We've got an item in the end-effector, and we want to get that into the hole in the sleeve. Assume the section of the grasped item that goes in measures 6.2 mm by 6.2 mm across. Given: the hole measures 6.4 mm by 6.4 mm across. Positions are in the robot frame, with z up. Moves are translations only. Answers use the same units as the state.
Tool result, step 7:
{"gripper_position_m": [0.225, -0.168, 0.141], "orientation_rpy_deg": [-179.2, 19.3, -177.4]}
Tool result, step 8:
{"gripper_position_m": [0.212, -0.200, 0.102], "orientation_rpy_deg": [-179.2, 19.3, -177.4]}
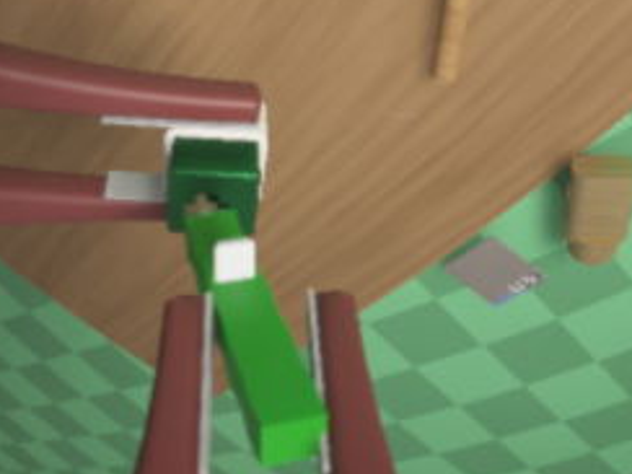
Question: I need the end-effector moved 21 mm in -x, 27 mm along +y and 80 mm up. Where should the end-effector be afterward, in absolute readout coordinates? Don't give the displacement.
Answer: [0.191, -0.173, 0.182]
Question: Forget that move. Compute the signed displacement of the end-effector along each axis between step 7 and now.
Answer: [-0.013, -0.032, -0.039]
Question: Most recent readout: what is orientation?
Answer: [-179.2, 19.3, -177.4]
